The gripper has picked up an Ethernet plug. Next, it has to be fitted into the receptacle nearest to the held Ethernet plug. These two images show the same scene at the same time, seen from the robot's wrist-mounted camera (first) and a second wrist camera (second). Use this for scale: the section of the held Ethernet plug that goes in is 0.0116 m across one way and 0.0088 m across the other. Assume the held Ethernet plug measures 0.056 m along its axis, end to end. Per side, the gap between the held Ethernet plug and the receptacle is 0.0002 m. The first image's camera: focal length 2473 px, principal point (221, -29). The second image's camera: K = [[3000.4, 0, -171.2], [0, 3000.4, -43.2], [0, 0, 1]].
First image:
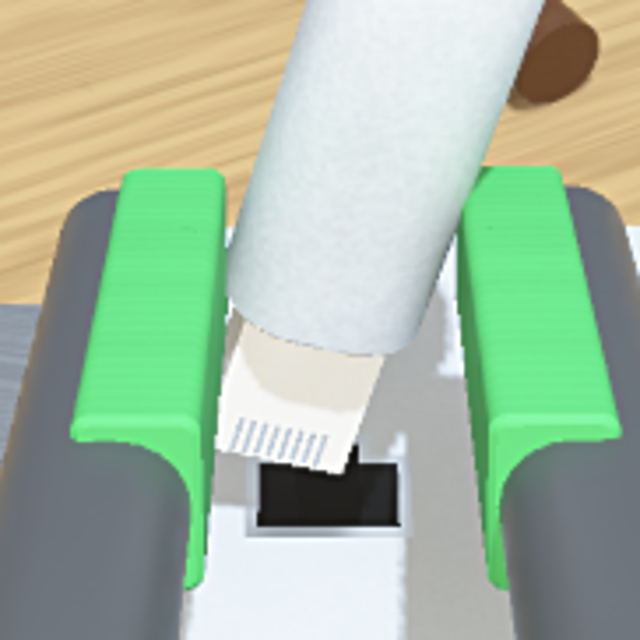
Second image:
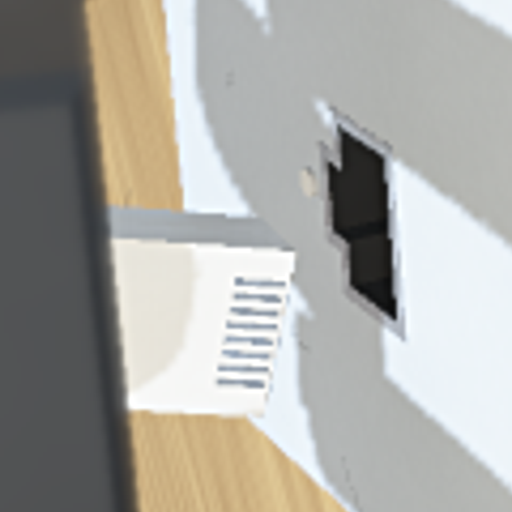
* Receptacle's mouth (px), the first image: (328, 495)
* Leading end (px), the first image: (271, 434)
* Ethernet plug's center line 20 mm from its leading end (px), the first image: (336, 248)
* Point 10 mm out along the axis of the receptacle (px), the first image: (326, 413)
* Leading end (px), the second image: (265, 316)
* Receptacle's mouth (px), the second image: (368, 223)
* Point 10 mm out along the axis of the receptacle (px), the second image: (230, 257)
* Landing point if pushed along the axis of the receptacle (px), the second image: (376, 288)
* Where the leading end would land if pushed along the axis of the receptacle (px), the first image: (274, 500)
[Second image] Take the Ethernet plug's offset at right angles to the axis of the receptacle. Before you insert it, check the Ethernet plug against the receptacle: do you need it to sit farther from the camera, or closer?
Closer
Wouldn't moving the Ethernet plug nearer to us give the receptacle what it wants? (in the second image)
Yes
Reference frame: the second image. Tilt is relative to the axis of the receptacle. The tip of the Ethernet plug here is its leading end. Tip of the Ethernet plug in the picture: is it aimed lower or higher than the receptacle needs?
lower
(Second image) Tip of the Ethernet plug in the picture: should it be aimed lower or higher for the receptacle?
higher
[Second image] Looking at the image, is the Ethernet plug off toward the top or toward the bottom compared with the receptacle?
It's off toward the bottom of the image.
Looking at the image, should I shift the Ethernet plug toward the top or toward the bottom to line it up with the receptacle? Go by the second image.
Shift it toward the top of the image.
